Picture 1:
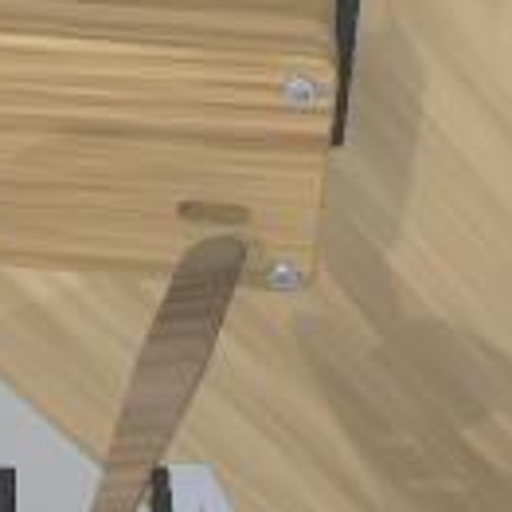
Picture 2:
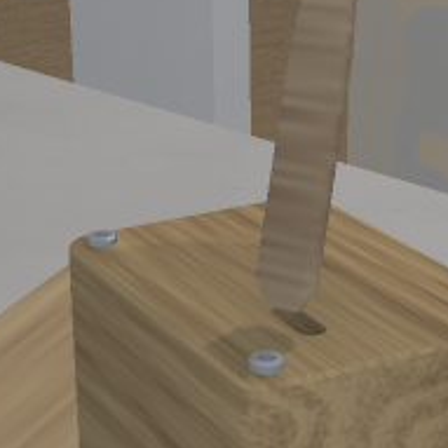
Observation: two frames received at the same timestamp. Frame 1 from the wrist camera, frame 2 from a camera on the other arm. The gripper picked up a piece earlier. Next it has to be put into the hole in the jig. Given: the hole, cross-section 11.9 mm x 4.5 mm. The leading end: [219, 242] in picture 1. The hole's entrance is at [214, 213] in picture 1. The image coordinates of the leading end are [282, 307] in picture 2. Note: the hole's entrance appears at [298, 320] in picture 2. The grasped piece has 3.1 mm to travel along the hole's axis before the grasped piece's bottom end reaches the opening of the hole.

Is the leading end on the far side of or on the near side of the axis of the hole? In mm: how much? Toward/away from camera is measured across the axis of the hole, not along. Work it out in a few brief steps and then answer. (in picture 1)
Picture 1: leading end at [219, 242], hole at [214, 213]
Picture 2: leading end at [282, 307], hole at [298, 320]
Let g be the gap along the axis, d the offset away from picture 1's camera, and s the offset to the right in picture 1
s ≈ 1.3 mm
In picture 1 it looks 4.5 mm out along the axis: 0.68 g + 0.73 d = 4.5
In picture 2 it looks 1.8 mm out along the axis: 0.92 g - 0.19 d - 0.35 s = 1.8
Solving: g = 3.1 mm, d = 3.3 mm
Final answer: Far side, 3.3 mm
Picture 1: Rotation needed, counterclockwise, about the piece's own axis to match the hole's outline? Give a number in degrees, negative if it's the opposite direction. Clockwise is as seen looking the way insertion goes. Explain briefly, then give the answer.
Across its leading end, its midline runs from [200, 244] to [238, 239]
Matched to the hole, that would run from [200, 238] to [239, 245]
So it's rolled about 20° counterclockwise
Final answer: -20
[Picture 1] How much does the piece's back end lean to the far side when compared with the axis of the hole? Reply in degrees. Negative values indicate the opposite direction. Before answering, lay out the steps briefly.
If it were straight, the piece would be seen about 44° from end-on
It's seen about 30° from end-on
Its back end leans 44 - 30 = 14° to the near side, so its leading end points to the far side
Final answer: -14
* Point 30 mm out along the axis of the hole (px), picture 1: [201, 354]
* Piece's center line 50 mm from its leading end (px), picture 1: [147, 423]
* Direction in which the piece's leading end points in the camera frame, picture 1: [0.28, -0.32, 0.91]
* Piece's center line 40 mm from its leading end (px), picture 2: [323, 33]
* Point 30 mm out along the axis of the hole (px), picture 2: [297, 124]
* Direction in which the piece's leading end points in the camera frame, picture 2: [-0.14, 0.99, 0.07]
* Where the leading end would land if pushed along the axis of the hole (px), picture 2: [282, 327]
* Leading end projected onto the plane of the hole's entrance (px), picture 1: [220, 228]
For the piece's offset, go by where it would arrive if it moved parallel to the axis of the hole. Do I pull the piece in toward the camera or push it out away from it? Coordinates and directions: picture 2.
Push it out away from the camera, 2.7 mm.
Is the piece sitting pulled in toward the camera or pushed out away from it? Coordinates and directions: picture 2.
Pulled in toward the camera, 2.7 mm.
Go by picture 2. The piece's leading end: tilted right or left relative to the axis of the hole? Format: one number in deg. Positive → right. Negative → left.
-9
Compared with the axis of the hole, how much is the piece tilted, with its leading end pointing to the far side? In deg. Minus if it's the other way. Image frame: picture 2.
-15
